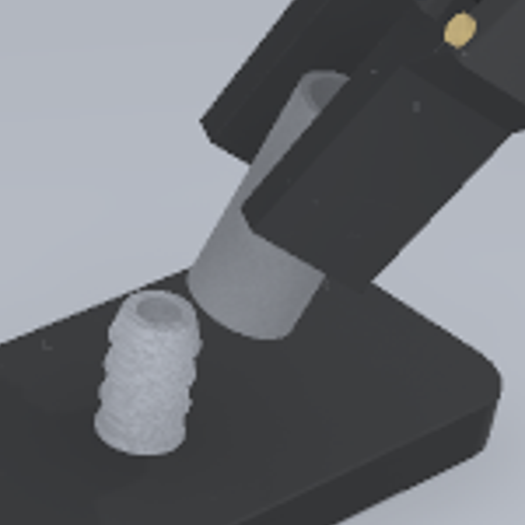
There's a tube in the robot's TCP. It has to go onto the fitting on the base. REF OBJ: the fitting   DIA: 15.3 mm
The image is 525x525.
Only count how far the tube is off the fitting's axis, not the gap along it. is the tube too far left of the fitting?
no
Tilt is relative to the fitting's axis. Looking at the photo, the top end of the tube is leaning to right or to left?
right
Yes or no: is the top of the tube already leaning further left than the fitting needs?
no
